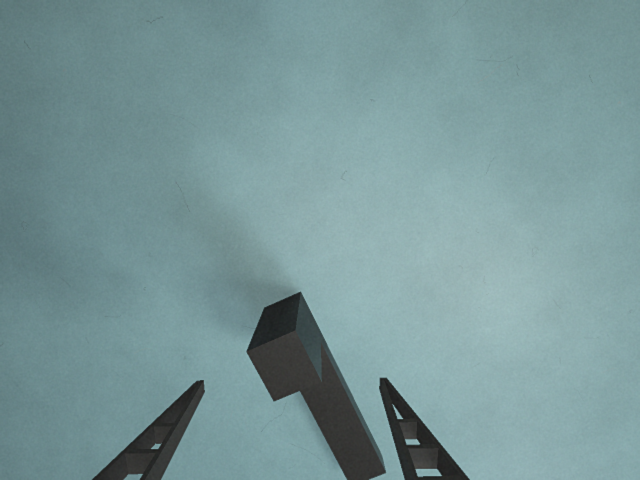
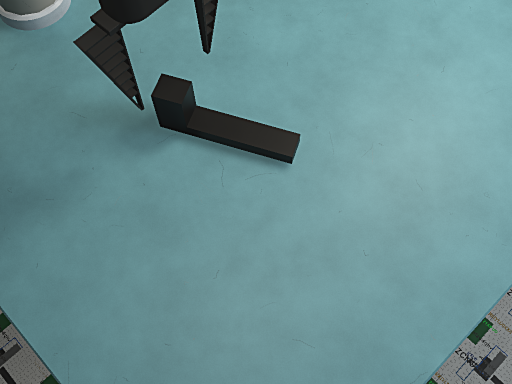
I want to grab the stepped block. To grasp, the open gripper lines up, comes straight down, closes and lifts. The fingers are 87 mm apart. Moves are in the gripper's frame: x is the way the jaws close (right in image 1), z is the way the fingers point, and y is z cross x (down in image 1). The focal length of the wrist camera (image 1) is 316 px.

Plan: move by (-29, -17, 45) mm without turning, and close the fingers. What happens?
A finger catches its edge, and pushes it aside.

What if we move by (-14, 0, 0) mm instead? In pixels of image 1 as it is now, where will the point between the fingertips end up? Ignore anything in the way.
(263, 385)

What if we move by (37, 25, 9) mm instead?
(363, 414)

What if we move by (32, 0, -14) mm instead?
(360, 403)
